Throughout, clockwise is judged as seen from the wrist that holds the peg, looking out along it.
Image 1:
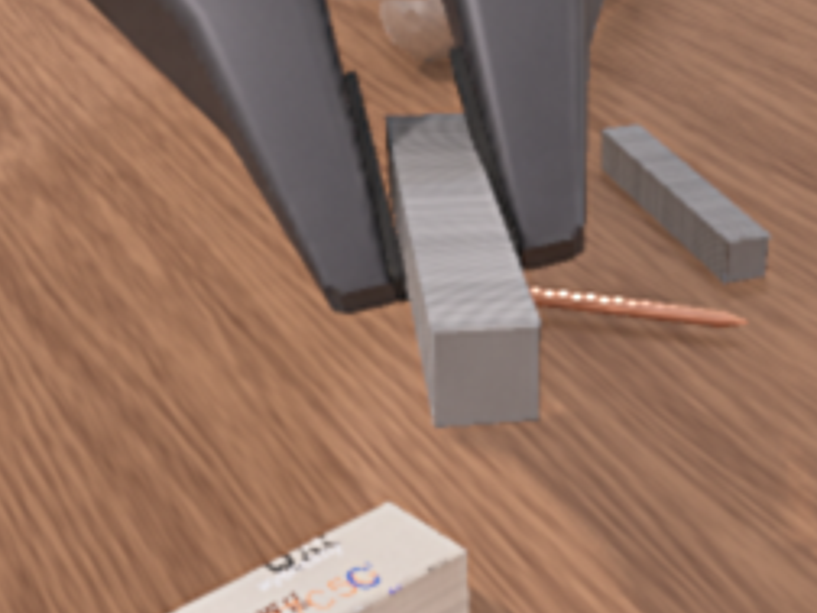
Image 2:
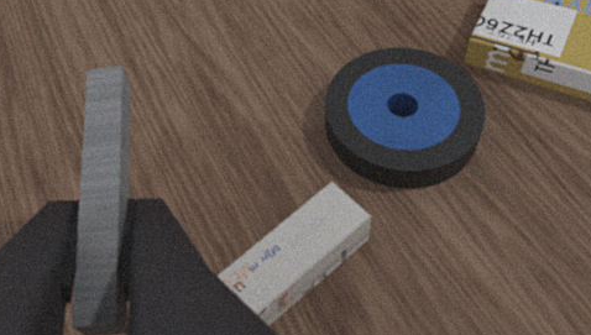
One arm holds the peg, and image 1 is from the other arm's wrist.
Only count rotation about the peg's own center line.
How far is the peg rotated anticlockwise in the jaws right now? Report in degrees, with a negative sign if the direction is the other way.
11
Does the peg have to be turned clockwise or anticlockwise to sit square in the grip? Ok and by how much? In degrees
11 degrees clockwise
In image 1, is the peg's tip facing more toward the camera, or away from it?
toward
